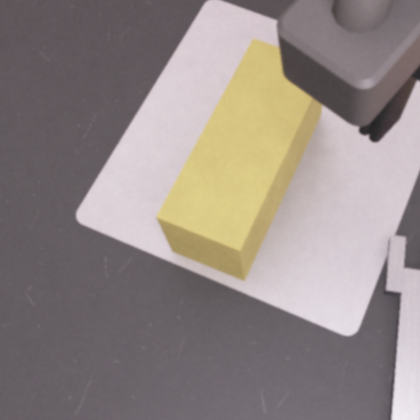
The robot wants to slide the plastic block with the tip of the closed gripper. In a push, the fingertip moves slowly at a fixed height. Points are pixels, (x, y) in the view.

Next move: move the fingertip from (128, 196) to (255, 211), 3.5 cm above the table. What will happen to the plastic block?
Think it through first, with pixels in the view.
In the view, it goes mostly right.
The center of mass is at (248, 159).
The push's line passes below the center of mass.
Pushing right, below the center of mass, turns it counterclockwise.
Answer: It slides, and turns counterclockwise by about 35° (seen from above).
